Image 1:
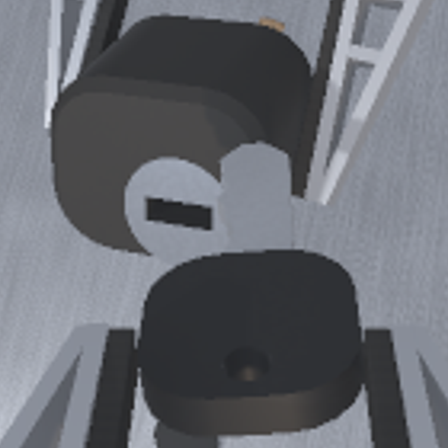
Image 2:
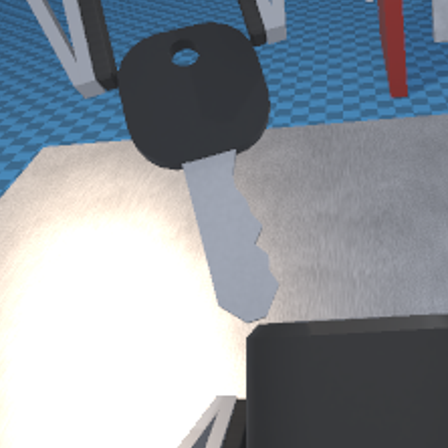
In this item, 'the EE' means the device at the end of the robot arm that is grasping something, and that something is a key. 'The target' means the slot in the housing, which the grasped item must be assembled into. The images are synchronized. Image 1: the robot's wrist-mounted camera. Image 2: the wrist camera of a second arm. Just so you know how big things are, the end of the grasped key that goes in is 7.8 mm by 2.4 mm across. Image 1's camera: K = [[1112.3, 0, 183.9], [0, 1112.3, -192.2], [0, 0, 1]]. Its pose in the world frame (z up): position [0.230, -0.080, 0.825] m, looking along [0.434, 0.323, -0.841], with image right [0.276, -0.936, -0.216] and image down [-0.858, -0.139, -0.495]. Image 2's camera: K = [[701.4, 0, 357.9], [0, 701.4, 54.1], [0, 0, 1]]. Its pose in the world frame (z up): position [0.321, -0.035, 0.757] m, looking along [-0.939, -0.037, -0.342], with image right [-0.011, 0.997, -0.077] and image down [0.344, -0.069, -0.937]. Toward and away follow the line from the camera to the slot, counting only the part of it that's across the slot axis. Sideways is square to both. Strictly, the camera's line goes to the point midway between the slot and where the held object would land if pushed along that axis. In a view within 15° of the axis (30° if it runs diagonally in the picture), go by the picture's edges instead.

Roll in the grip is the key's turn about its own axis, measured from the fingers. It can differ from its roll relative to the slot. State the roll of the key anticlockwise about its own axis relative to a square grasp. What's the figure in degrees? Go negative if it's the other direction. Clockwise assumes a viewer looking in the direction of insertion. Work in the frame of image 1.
5

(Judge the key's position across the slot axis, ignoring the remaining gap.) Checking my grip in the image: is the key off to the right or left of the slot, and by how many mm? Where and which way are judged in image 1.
Right, 3.4 mm

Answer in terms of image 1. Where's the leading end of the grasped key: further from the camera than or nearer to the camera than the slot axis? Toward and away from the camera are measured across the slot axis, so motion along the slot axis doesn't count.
Nearer
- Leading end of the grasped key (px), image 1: (254, 153)
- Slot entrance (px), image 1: (178, 213)
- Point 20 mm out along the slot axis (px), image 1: (109, 316)
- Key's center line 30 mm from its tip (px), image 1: (250, 333)
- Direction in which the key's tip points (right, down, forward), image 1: [0.07, -0.21, 0.97]
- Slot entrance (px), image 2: (335, 319)
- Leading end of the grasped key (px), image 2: (257, 320)
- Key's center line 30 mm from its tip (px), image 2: (195, 95)
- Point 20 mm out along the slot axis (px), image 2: (329, 170)
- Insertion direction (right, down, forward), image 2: [0.05, 0.94, -0.35]
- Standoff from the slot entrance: 0.5 mm
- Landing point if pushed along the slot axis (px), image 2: (257, 324)
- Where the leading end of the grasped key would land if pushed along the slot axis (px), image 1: (255, 151)

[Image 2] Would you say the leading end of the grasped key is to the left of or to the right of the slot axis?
Left
